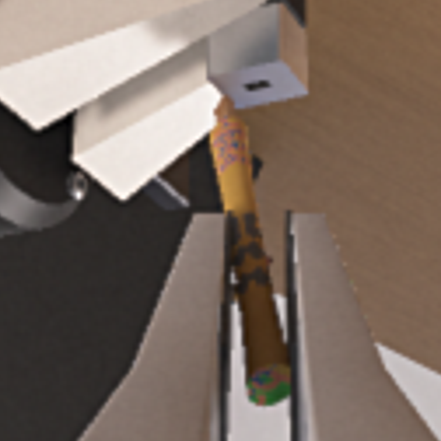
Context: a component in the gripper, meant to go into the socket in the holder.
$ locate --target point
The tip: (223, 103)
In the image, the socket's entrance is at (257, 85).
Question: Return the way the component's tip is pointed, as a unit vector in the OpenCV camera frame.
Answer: [-0.11, -0.43, 0.89]
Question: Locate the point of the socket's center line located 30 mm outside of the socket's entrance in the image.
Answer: (257, 252)
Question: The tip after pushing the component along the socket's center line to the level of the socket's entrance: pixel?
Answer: (223, 97)
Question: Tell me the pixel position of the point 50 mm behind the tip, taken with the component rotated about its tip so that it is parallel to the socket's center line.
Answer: (219, 393)
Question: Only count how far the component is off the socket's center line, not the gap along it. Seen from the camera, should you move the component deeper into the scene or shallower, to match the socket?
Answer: Shallower
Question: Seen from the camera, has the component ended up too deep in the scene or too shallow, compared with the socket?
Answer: Too deep
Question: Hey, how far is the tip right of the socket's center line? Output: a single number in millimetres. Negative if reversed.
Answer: -5.8
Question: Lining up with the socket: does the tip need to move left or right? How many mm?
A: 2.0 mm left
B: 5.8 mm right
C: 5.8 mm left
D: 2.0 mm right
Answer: B
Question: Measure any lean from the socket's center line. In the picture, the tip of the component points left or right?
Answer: left
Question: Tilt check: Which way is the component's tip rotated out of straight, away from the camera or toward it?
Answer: The tip is rotated 32° away from the camera.
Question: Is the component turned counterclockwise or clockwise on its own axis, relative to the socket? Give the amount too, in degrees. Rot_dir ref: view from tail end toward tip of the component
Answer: Hard to tell from this view: somewhere between 26° counterclockwise and 101° counterclockwise. A closer look or another angle would help.
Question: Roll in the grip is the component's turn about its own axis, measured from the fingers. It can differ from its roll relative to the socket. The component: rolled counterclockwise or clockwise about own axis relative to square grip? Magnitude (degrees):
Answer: Unclear from this view: probably between 76° clockwise and 1° clockwise. A closer look or another angle would help.
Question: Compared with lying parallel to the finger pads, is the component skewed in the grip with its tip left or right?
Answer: Left
